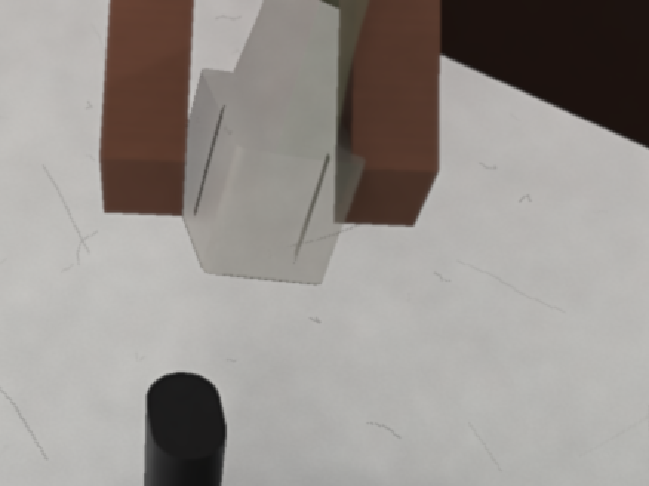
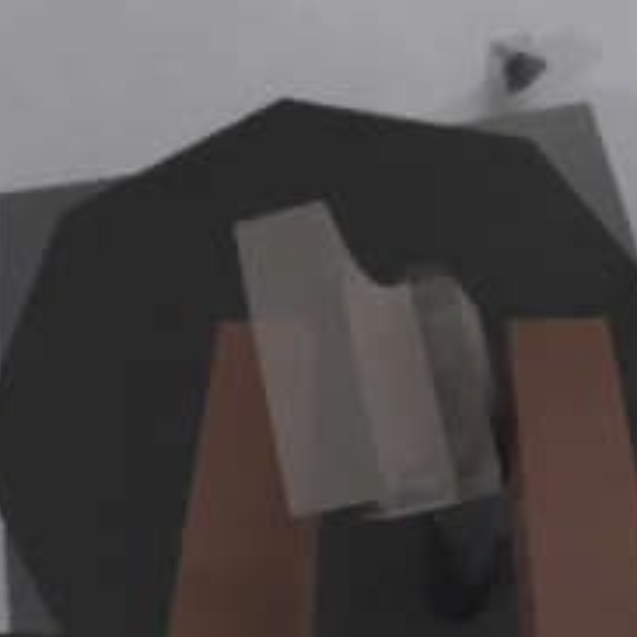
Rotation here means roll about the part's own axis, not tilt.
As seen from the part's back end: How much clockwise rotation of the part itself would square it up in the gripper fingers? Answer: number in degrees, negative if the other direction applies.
12

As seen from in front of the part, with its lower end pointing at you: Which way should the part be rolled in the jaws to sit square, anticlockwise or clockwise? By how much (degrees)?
12° anticlockwise
